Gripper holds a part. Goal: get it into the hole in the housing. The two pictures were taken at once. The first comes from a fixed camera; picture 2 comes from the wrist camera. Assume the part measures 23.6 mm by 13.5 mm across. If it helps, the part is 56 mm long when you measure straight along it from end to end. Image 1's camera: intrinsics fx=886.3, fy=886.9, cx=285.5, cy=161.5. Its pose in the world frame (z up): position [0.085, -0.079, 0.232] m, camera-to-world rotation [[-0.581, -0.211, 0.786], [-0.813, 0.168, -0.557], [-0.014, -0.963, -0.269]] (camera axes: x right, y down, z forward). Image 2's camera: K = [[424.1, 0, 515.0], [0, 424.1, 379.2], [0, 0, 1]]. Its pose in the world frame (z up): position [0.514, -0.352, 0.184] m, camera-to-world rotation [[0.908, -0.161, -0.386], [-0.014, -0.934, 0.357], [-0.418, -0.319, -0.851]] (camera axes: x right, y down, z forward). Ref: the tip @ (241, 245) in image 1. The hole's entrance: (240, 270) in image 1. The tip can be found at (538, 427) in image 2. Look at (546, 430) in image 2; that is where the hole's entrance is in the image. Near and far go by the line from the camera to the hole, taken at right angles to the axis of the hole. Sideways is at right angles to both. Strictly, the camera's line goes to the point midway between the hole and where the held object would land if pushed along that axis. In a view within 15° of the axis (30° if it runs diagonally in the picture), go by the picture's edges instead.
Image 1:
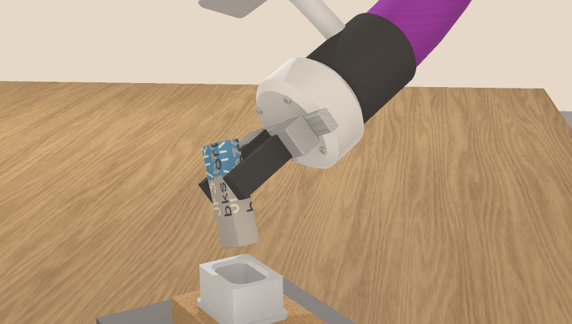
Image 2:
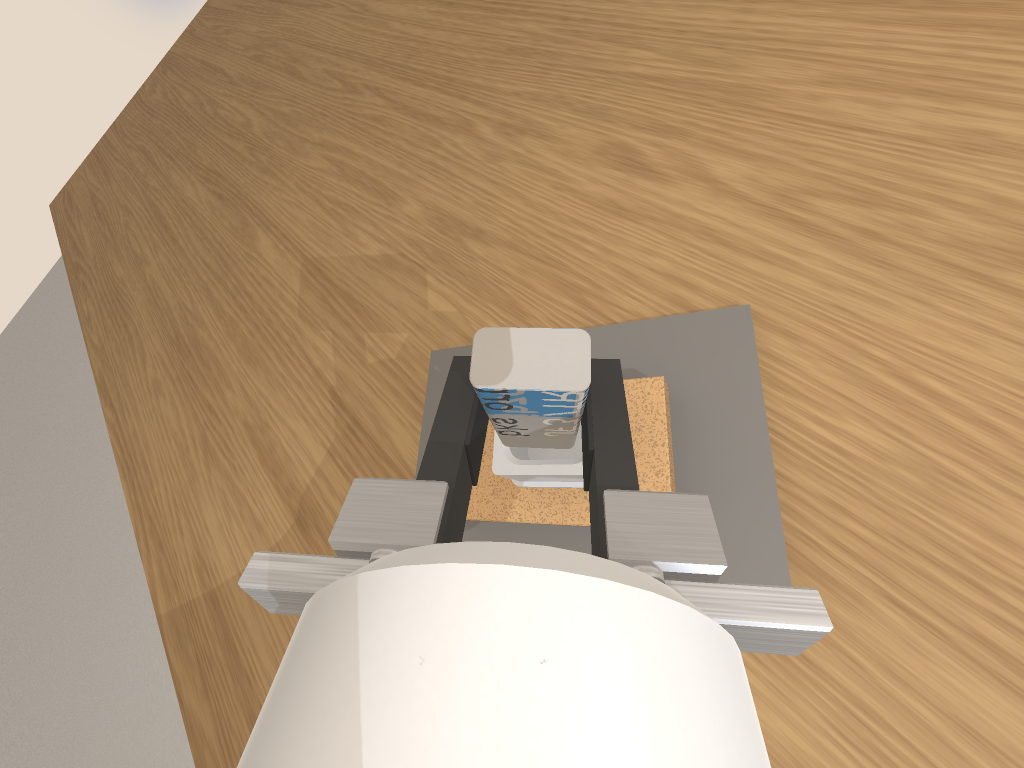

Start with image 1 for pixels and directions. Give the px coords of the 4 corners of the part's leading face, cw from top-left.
(220, 248), (242, 243), (261, 241), (239, 246)
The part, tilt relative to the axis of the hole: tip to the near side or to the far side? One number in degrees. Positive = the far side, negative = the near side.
-18
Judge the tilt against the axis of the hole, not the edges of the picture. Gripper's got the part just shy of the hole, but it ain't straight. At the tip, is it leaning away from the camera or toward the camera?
Toward
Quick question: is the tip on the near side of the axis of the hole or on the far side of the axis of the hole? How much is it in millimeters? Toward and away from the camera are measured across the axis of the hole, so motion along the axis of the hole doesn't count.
far side, 3 mm
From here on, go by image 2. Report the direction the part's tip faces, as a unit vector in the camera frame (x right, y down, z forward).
[0.08, 0.35, 0.93]
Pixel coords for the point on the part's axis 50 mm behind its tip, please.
(531, 369)
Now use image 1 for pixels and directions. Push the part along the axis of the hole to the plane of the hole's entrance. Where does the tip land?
(241, 268)
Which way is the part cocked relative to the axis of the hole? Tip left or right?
right
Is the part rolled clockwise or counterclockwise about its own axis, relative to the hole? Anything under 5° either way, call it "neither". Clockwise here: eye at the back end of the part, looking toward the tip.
neither
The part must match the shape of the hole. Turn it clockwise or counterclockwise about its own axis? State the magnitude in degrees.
0°
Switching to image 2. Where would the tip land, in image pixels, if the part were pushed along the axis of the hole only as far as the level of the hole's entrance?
(552, 436)
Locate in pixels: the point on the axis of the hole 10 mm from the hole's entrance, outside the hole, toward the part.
(535, 423)
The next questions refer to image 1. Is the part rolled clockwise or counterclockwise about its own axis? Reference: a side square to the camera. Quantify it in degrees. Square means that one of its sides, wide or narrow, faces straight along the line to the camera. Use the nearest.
counterclockwise, 26°
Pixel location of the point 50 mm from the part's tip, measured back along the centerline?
(221, 154)
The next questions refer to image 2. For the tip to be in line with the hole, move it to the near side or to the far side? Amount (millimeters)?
far side, 3 mm
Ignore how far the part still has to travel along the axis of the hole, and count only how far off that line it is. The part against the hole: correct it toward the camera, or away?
away
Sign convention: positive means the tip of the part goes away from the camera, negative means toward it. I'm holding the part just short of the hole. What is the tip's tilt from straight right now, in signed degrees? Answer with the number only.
17
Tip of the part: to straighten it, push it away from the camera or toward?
Toward
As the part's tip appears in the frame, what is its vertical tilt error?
Tip tilted down
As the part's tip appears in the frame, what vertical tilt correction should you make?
Tip tilted up
